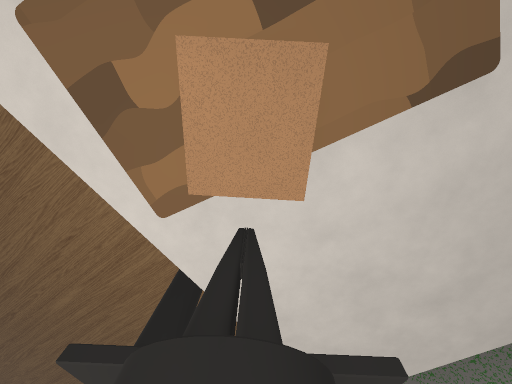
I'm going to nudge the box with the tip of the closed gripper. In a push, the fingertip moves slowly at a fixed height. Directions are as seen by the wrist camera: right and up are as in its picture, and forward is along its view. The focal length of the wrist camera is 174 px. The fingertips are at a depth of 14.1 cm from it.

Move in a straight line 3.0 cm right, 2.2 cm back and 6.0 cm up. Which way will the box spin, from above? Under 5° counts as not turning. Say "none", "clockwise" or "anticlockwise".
anticlockwise
